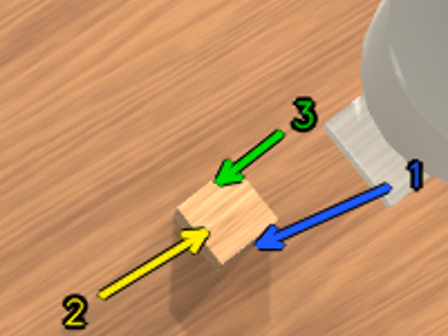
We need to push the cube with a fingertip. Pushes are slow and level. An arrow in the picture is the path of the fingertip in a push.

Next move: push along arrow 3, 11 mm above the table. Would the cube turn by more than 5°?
Yes
